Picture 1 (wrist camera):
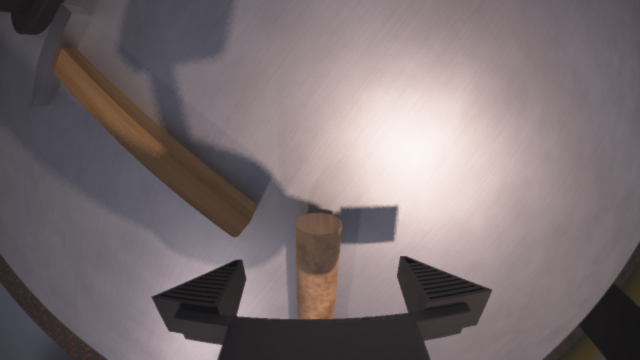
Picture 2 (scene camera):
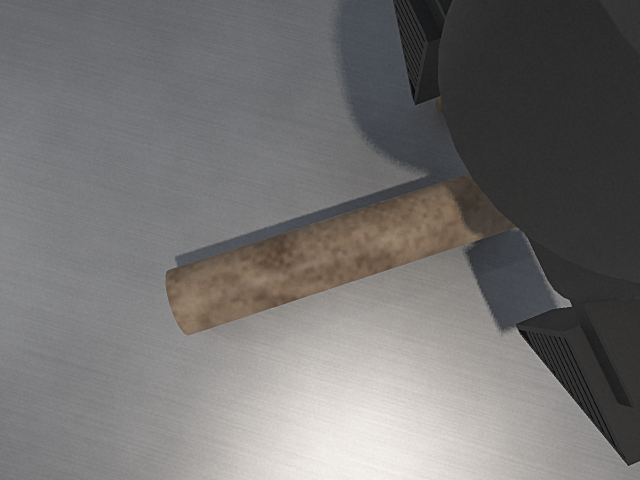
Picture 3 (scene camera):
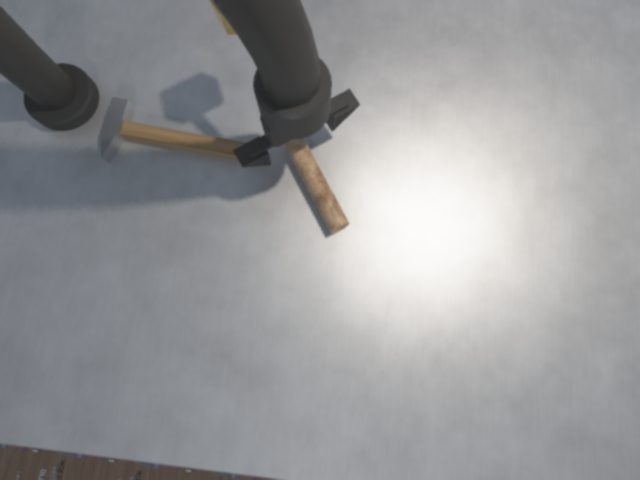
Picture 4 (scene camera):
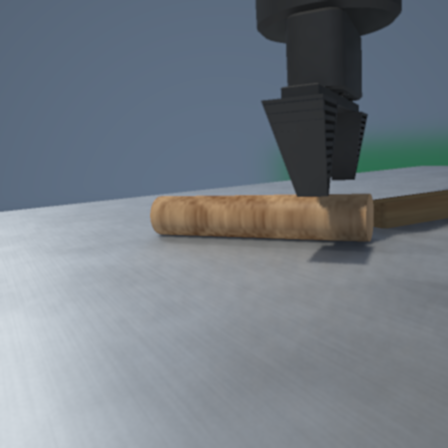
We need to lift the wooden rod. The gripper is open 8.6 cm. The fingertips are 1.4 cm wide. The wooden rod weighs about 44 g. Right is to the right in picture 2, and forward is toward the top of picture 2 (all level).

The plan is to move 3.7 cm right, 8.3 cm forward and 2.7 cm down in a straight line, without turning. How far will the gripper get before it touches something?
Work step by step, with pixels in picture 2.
Path of the gripper's tip: (481, 203) to (531, 37)
Height above the table: 3.0 cm to 0.3 cm
After 5.2 cm, a finger hits the hammer at (483, 9).
Answer: About 5.2 cm
